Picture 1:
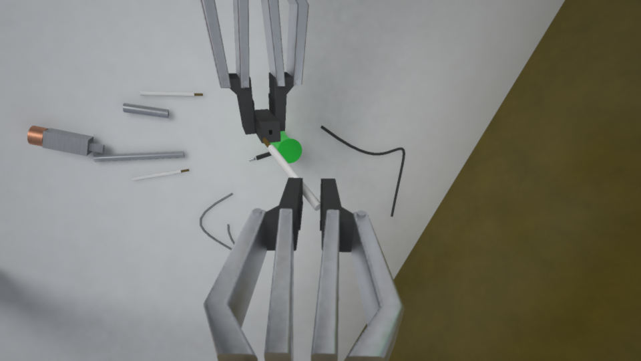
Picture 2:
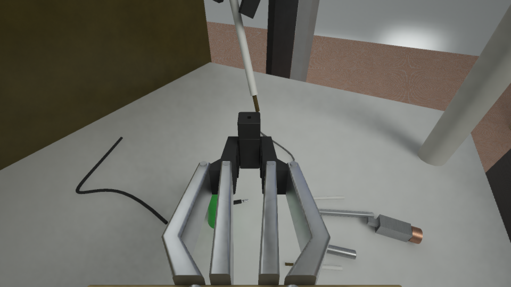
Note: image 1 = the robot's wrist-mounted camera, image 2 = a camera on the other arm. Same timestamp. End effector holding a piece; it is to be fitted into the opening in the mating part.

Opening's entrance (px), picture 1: (270, 132)
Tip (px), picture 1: (264, 139)
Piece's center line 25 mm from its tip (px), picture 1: (277, 156)
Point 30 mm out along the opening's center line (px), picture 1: (279, 144)
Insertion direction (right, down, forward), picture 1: [-0.36, -0.46, 0.81]
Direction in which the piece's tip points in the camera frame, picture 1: [-0.54, -0.63, 0.56]
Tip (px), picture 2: (257, 111)
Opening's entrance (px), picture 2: (249, 117)
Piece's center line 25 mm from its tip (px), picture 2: (250, 77)
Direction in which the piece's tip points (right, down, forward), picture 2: [0.22, 0.91, 0.35]
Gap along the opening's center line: 2.5 mm
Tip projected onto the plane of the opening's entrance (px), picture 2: (257, 114)
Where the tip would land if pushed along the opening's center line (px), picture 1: (263, 138)
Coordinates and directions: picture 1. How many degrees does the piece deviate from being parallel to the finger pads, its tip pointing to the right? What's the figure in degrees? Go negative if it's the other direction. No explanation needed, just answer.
-33
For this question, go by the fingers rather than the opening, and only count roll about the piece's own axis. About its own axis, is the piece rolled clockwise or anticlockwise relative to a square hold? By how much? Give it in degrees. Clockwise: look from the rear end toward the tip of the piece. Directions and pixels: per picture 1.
Unclear from this view: somewhere between 48 degrees clockwise and 8 degrees anticlockwise. A closer look or another angle would help.
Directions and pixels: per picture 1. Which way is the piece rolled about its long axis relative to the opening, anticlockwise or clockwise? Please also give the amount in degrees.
Unclear from this view: somewhere between 30 degrees clockwise and 26 degrees anticlockwise. A closer look or another angle would help.
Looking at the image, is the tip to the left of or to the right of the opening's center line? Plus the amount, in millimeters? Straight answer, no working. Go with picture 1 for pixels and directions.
6.5 mm left
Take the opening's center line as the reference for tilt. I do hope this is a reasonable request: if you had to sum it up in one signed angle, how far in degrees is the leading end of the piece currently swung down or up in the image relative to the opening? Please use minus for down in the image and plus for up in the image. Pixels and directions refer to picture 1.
+16°
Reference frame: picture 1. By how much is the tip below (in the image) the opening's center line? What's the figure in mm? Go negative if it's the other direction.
+4.5
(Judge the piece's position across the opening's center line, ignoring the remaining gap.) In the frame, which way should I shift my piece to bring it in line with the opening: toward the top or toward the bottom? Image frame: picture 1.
top
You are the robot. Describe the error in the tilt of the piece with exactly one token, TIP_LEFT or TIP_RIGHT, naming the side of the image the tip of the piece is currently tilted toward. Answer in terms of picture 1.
TIP_LEFT
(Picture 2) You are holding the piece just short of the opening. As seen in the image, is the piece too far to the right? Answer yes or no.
Yes
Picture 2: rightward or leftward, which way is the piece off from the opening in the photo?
rightward
